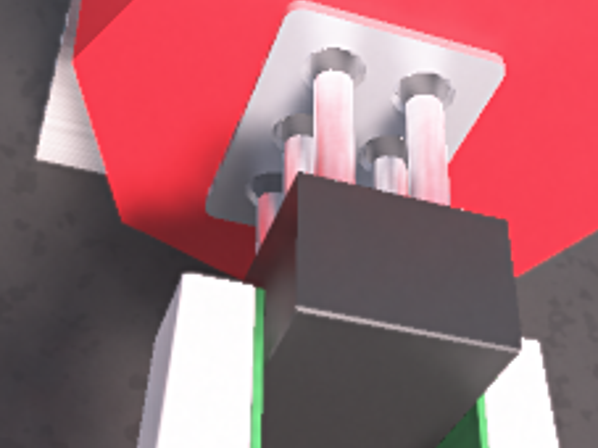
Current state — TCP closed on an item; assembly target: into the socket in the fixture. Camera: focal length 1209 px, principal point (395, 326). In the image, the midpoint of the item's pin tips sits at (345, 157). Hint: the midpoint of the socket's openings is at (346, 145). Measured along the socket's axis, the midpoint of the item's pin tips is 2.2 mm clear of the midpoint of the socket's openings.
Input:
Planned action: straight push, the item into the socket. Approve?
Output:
Yes. It's lined up and straight, so slide it straight in.
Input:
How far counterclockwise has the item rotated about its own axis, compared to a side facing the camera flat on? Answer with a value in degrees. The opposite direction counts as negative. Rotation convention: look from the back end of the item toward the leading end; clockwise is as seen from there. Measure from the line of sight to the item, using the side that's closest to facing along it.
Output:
-21
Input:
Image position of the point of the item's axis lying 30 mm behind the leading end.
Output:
(349, 350)
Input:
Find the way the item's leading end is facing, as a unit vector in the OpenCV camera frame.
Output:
[-0.04, -0.83, 0.55]
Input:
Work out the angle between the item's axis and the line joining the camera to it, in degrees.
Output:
48 degrees
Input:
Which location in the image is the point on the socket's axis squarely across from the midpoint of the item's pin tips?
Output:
(346, 157)
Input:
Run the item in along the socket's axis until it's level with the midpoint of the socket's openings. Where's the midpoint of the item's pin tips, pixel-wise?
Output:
(345, 145)
